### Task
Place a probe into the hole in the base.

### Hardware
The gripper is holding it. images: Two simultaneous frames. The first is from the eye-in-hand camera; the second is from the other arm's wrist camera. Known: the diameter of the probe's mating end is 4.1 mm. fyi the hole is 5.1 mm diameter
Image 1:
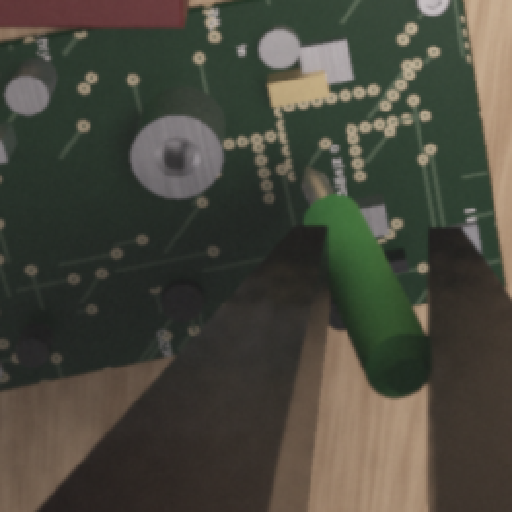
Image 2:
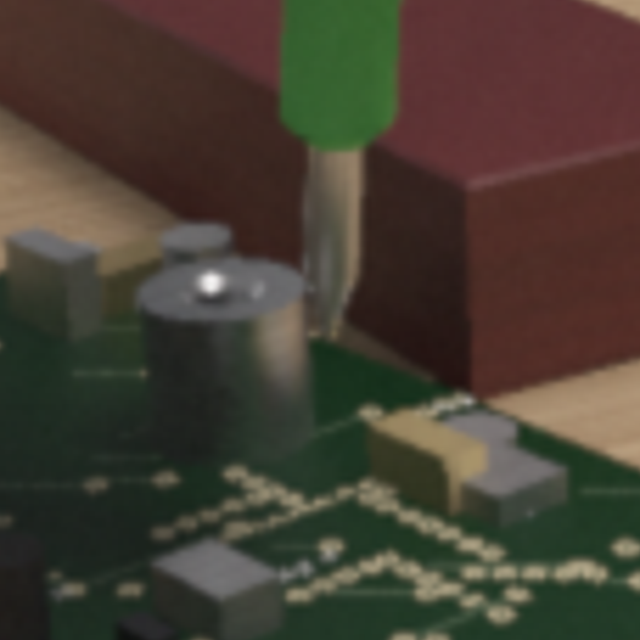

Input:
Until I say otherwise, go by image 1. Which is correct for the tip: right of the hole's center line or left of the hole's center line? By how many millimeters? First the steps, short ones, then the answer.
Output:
Tip at (307, 167), hole at (177, 157)
Gap along the axis ≈ 2.6 mm
Pushed straight in, it lands at (306, 161)
Its miss has a component of 129.4 px right
Scale that way ≈ 6.35 px/mm
Offset = 129.4 / 6.35 = 20.4 mm
Answer: Right, 20.4 mm
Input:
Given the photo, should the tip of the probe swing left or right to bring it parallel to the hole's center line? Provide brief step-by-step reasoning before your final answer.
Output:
Tip at (307, 167)
50 mm back along its center line: (384, 330)
If it were straight, that would be at (320, 336)
The difference has a component of 64.0 px right
At about 8.24 px/mm, that's 64.0 / 8.24 = 7.8 mm
Its back end leans asin(7.8 / 50) = 9° that way, so its tip points left
Answer: Right
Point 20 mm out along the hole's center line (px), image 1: (167, 213)
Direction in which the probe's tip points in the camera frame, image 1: [-0.29, -0.28, 0.91]
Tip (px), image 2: (327, 339)
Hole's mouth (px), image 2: (221, 289)
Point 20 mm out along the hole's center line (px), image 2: (207, 62)
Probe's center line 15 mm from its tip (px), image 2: (334, 168)
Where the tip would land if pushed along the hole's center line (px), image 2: (329, 369)
